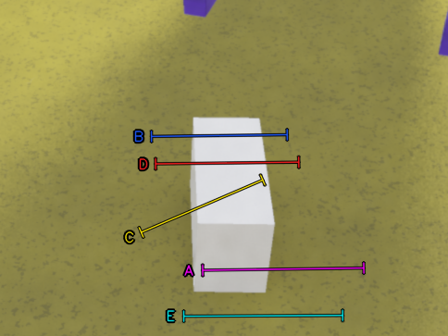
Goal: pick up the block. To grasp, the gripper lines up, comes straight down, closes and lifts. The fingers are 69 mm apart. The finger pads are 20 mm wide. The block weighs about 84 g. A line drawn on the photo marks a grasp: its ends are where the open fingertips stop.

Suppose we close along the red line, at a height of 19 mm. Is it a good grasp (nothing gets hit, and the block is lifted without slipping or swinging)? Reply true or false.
true
